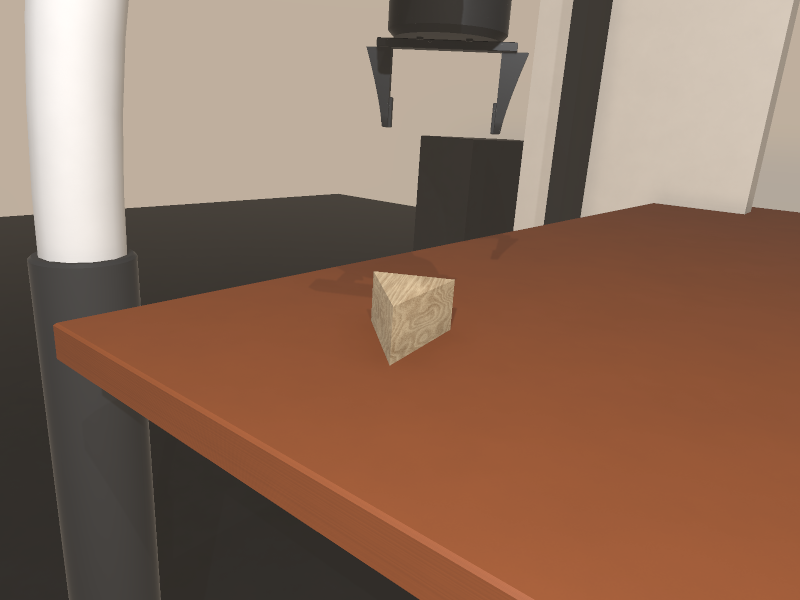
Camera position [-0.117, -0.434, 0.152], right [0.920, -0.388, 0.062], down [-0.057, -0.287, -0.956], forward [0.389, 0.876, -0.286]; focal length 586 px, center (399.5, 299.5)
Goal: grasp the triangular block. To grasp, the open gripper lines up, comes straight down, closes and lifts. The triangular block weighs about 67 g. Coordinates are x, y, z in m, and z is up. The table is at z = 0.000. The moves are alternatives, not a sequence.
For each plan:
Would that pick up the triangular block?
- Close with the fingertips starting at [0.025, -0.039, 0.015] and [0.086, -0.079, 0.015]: Yes.
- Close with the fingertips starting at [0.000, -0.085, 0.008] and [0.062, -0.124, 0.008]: Yes.
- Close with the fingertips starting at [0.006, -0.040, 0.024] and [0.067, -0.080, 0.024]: Yes.
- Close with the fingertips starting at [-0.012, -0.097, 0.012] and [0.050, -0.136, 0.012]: No.
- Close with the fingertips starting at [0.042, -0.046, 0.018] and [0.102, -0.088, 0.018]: No.
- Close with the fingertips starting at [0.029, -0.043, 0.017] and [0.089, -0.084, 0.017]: Yes.
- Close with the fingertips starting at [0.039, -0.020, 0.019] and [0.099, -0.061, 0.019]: Yes.
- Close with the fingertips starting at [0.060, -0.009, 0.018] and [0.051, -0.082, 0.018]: No.
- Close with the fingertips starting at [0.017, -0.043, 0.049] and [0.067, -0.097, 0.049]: No.
